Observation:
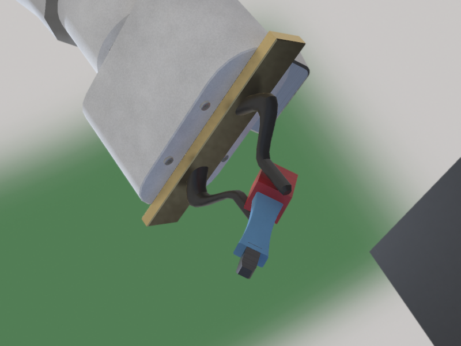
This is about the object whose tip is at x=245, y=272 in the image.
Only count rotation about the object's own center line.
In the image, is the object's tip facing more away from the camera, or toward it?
Toward
